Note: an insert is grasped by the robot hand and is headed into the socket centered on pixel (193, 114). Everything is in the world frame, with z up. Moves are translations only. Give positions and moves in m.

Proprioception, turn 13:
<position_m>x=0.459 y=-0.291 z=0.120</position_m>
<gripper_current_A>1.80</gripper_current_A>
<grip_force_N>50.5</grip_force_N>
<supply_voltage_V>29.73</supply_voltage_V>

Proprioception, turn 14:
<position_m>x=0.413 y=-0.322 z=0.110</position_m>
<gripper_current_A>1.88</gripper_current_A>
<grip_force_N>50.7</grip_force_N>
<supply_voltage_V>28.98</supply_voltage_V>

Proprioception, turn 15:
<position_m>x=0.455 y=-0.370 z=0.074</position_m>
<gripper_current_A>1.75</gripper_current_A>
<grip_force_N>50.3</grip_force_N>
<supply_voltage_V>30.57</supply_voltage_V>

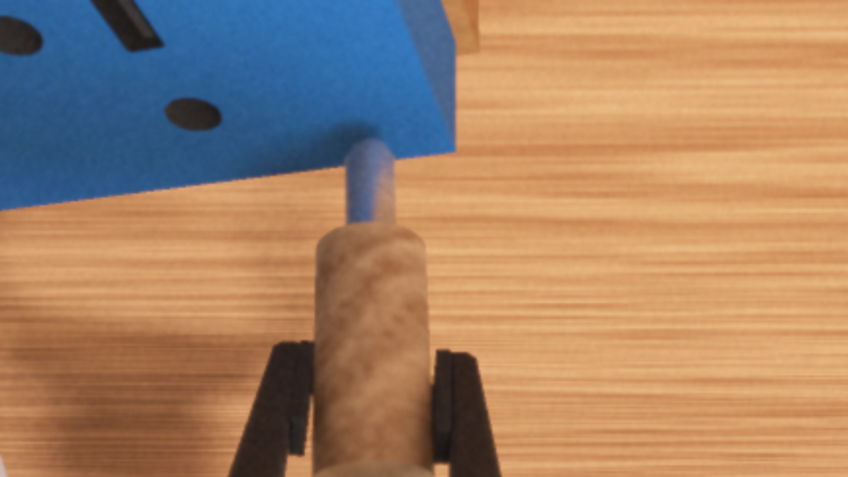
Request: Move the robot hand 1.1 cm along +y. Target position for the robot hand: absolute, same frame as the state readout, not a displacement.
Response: x=0.455 y=-0.359 z=0.074
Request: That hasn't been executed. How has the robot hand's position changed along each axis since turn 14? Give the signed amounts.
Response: x=0.042 y=-0.048 z=-0.036
